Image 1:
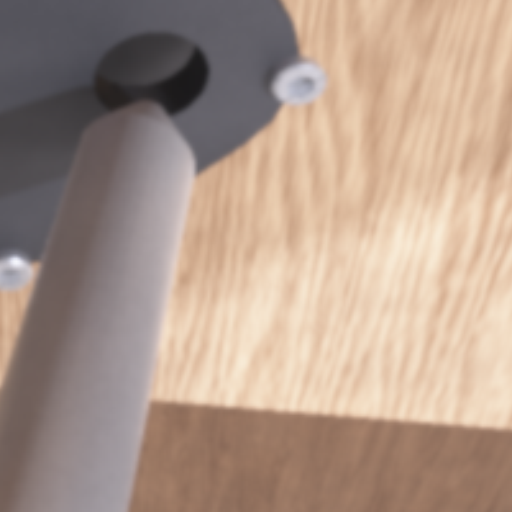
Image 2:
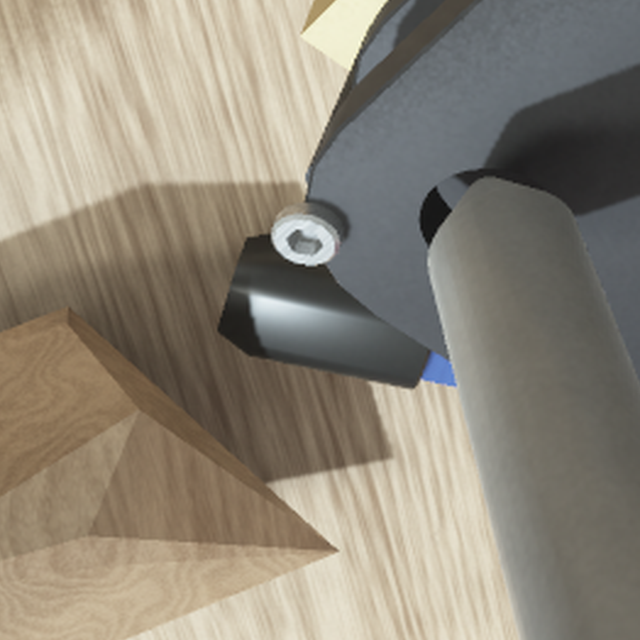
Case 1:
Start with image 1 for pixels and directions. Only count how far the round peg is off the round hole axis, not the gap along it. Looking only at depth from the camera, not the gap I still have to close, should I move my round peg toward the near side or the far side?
Toward the near side.

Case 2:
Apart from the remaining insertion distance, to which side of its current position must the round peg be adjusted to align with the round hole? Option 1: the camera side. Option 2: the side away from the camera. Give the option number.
1

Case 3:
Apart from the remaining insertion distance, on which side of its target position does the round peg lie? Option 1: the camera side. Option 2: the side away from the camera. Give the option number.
2

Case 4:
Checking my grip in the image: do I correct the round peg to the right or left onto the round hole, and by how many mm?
Right, 1.6 mm

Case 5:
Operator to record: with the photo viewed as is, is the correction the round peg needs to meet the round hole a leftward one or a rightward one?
Rightward

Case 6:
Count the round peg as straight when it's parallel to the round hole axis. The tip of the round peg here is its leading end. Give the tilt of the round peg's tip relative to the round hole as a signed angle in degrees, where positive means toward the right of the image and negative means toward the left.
+20°
